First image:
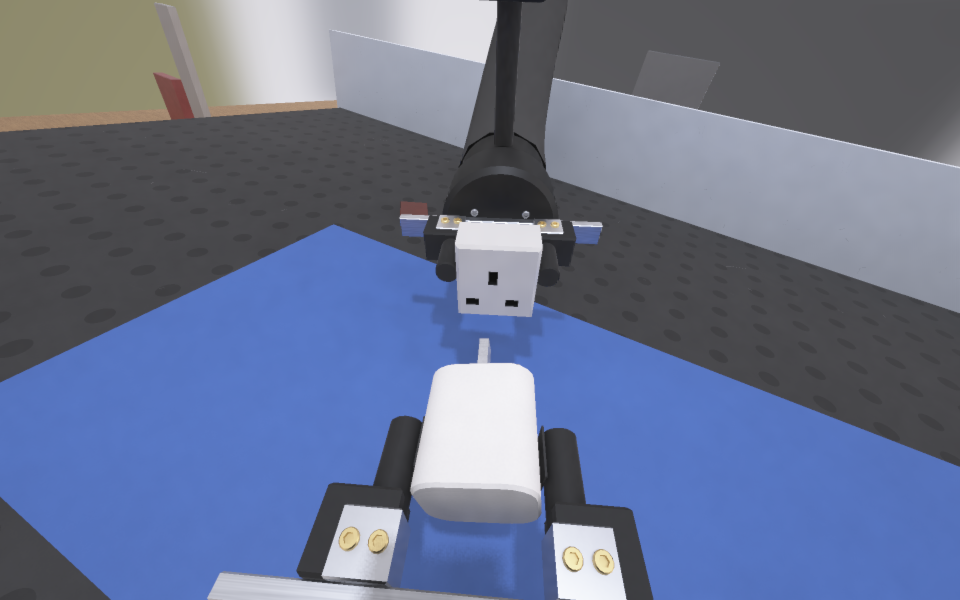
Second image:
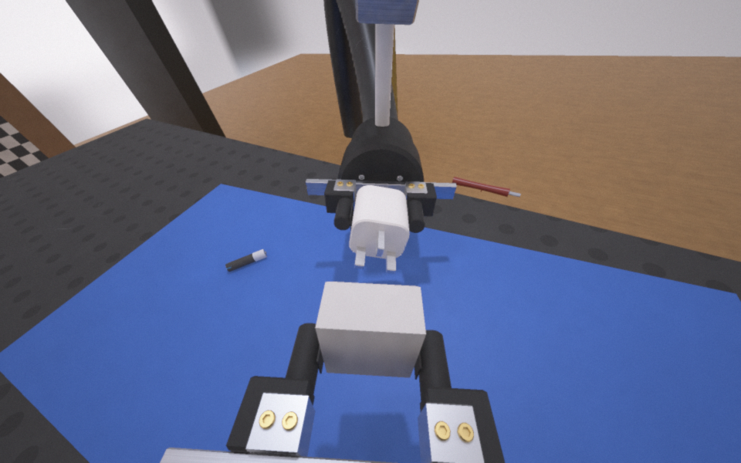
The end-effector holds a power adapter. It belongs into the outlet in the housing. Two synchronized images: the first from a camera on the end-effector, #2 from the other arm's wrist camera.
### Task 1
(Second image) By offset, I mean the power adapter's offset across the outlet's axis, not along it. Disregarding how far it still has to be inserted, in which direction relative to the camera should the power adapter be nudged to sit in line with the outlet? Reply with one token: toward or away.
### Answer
toward

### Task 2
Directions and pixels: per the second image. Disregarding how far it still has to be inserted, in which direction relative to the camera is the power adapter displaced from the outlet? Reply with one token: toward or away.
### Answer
away

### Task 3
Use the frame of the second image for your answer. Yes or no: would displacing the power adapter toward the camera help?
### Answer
Yes
